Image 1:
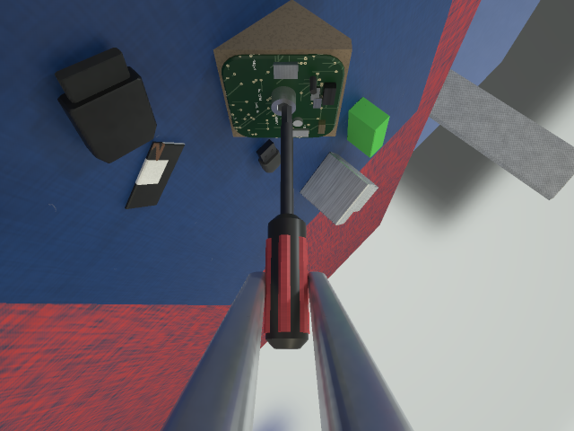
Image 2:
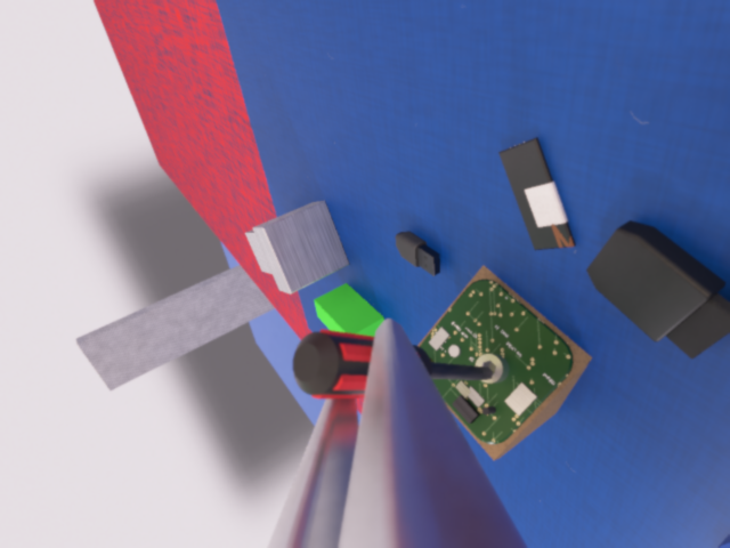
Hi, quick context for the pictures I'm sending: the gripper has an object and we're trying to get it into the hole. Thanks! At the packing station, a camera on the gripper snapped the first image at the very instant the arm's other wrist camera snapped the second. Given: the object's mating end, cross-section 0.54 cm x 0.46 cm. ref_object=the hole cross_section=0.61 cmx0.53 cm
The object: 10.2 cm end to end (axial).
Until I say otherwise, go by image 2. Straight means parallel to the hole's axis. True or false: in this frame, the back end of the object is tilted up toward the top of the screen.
True
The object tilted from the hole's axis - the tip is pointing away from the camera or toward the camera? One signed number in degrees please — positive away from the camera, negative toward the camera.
-2
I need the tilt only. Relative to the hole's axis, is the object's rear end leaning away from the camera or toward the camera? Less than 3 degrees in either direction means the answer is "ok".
ok
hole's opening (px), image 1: (283, 107)
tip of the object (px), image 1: (286, 107)
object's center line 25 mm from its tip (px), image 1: (286, 155)
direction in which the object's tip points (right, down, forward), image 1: [0.00, -0.92, 0.38]
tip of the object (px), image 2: (487, 373)
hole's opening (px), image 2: (488, 368)
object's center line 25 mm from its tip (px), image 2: (458, 372)
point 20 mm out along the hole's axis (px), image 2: (467, 368)
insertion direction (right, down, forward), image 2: [0.59, 0.16, 0.79]
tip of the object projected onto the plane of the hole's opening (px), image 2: (488, 373)
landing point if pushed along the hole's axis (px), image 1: (286, 105)
